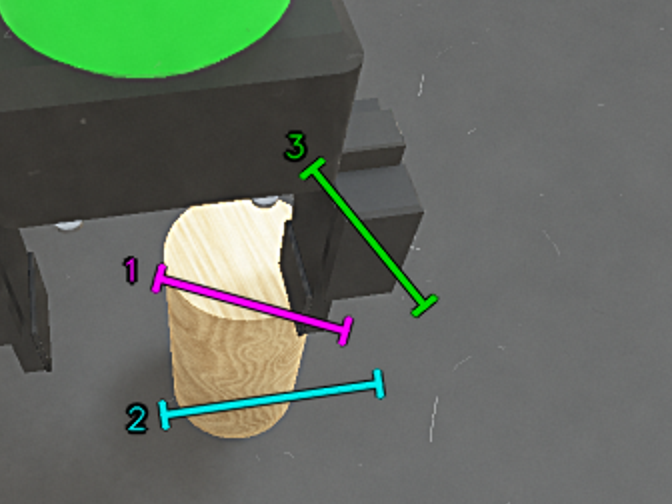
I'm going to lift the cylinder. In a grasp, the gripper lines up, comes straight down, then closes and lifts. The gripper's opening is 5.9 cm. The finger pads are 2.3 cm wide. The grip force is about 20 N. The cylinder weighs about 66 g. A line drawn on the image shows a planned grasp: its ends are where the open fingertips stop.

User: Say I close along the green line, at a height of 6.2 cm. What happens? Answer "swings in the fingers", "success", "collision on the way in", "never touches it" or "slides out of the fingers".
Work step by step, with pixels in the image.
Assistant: Open fingertips: [312, 168] and [424, 305]
Way in: clear.
Between the pads: nothing. They close 0.9 cm to the side of it.
Answer: never touches it
